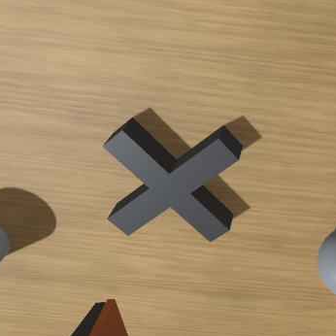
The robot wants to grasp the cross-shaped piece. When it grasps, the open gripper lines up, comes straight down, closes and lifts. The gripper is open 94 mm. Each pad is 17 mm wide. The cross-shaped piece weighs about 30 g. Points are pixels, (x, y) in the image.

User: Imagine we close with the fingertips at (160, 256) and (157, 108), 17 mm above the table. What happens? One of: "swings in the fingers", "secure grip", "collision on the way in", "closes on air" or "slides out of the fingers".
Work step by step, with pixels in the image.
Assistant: Way in: clear.
Between the pads: nothing. They close 2 mm short of it.
Answer: closes on air
